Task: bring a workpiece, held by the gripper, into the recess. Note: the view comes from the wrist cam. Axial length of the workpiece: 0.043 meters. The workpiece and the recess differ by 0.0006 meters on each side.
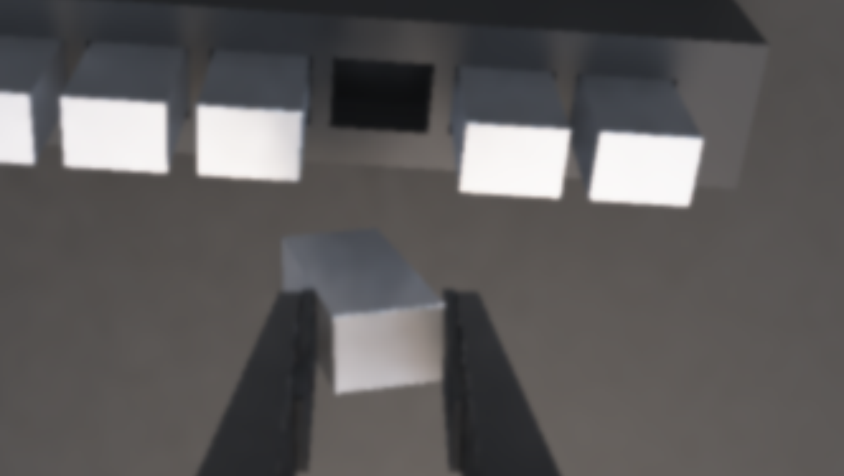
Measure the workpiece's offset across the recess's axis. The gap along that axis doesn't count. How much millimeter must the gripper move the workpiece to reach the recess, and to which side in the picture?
8.3 mm to the right

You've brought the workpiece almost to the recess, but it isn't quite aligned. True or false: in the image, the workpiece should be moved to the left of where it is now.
False

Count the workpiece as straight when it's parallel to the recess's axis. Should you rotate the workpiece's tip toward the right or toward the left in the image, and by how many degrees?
Toward the right, 14°

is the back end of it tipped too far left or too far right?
right

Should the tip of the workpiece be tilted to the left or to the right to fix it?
The tip should be tilted to the right.

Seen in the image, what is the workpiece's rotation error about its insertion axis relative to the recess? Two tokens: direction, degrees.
anticlockwise 4

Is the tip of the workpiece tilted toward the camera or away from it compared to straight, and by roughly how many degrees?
Away from the camera, 11°

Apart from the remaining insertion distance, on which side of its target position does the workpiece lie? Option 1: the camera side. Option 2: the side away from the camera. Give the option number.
2

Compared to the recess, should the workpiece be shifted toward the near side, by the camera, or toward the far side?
Toward the near side, 24.2 mm.
